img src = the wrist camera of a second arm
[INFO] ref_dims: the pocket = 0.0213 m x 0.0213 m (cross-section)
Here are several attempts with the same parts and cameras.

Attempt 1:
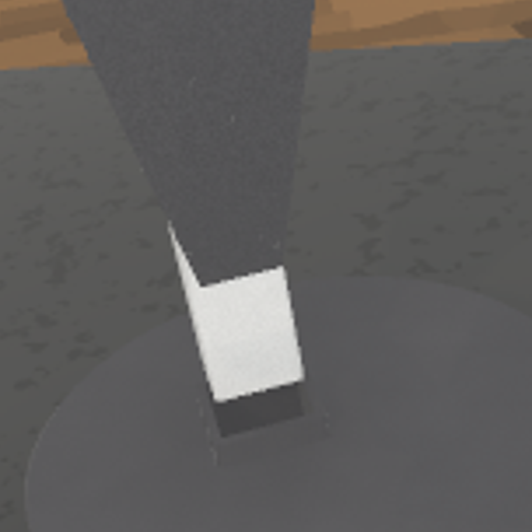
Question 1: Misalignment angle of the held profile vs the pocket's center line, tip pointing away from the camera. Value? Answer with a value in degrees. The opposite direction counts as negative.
0.0
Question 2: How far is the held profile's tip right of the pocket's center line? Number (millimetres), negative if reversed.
0.0

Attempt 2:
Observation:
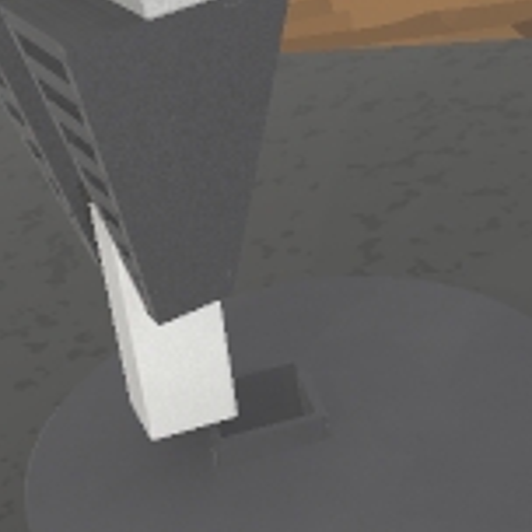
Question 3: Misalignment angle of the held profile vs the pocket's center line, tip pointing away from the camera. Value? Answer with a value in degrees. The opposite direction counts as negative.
-4.8
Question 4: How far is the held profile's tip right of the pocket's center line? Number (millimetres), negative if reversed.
-17.0

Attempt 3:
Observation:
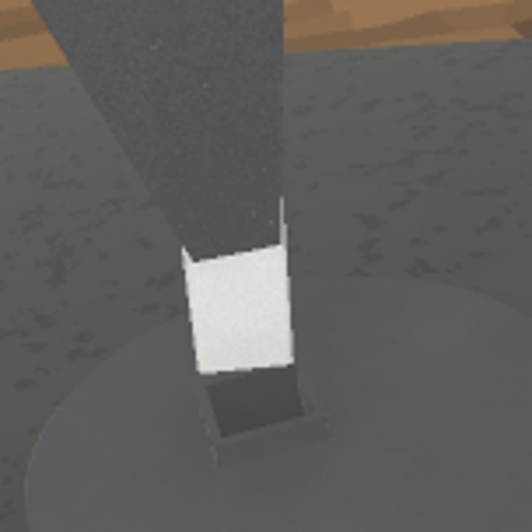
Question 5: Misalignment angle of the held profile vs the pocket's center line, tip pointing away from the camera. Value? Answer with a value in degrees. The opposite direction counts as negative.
4.6
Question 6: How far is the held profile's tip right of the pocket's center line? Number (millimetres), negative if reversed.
-0.6

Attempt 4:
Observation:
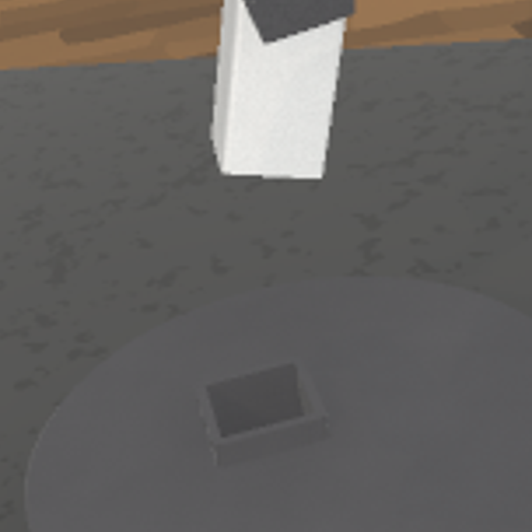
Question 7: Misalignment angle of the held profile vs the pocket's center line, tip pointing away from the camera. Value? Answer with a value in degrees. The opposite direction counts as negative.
-0.6
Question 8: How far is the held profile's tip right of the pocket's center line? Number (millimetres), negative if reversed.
11.6

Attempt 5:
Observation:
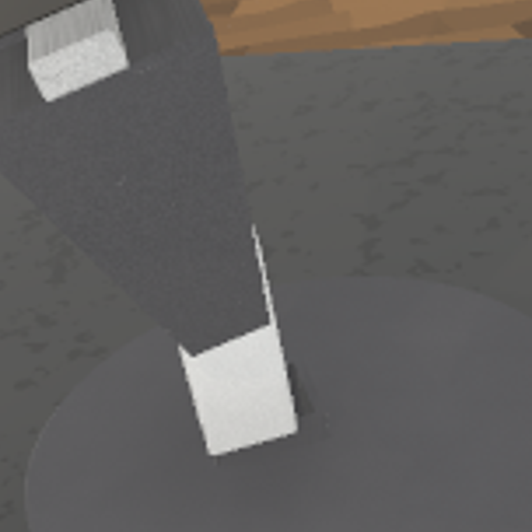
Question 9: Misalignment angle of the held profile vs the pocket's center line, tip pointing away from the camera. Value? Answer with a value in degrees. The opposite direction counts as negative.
2.0
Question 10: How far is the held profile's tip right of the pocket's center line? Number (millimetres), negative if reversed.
-3.7

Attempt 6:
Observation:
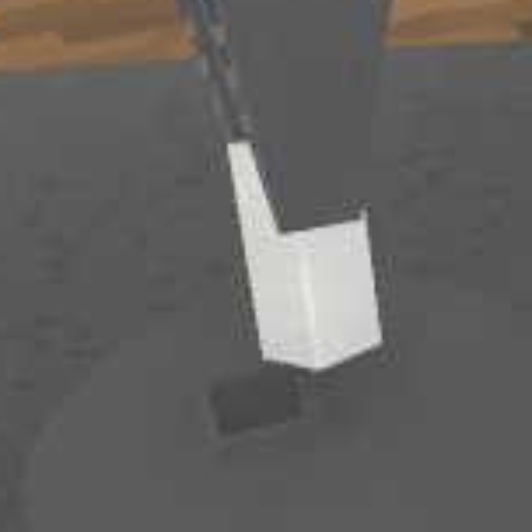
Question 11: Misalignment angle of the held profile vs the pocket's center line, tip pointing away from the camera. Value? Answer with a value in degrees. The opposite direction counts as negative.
-15.7
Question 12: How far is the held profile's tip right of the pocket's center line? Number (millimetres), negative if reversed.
16.2

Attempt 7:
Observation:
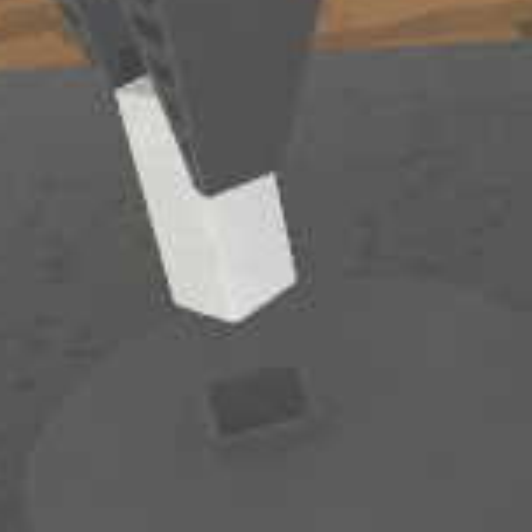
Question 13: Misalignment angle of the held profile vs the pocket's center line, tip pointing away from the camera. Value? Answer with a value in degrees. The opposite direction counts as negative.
-2.6
